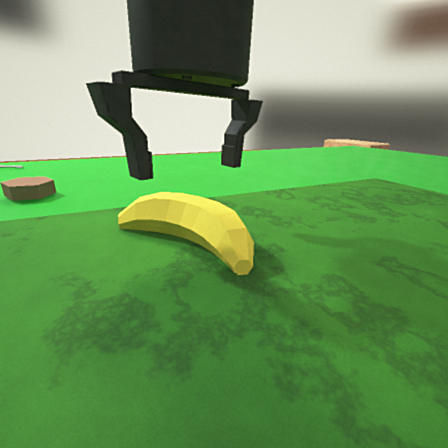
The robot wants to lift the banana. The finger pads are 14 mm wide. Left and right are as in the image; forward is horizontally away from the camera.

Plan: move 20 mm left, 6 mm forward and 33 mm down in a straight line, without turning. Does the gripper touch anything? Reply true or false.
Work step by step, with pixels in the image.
Path of the gripper's tip: [192, 170] to [166, 212]
Height above the table: 49 mm to 16 mm
Nothing is in the way.
Answer: false
